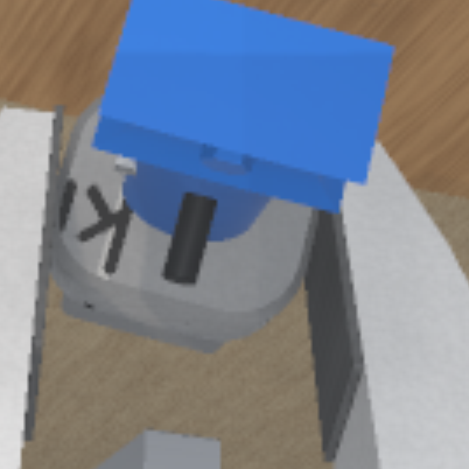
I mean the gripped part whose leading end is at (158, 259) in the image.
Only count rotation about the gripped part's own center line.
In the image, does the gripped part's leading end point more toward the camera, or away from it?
Away

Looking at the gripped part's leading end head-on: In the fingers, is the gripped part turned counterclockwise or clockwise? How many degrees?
11 degrees counterclockwise
